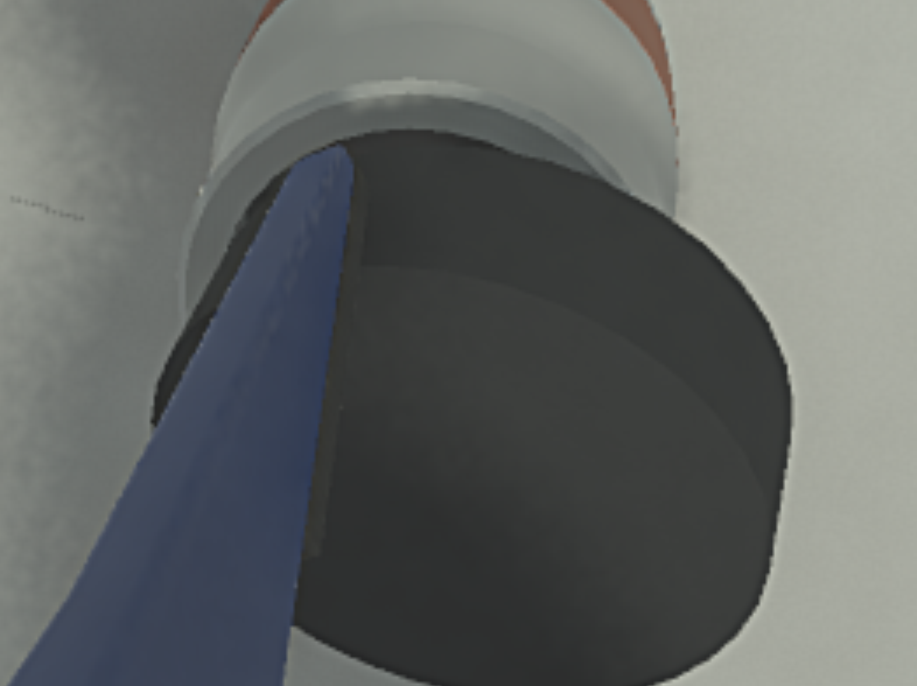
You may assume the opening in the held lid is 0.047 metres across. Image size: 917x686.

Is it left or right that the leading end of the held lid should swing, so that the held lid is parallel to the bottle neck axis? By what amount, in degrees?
left, 9°
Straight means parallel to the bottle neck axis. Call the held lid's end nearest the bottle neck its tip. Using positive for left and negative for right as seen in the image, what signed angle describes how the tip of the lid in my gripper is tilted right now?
-9°
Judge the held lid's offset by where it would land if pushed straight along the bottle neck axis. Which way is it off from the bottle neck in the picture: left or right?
Right
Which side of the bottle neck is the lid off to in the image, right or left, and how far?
Right, 7 mm
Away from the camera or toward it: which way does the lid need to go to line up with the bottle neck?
toward
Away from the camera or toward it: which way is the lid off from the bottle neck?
away
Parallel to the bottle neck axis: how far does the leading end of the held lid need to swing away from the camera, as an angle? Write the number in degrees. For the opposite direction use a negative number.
13
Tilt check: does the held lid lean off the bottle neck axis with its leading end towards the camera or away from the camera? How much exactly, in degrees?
towards, 13°
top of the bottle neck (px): (419, 317)
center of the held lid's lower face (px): (493, 387)
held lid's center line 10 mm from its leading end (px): (465, 469)
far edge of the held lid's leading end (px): (473, 566)
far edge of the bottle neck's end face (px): (396, 503)
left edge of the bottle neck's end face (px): (185, 284)
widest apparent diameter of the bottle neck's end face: 474 px
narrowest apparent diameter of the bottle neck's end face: 406 px
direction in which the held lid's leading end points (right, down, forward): [0.26, -0.70, 0.66]
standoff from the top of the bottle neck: 9 mm
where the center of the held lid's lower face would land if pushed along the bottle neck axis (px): (498, 334)
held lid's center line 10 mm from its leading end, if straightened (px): (487, 452)
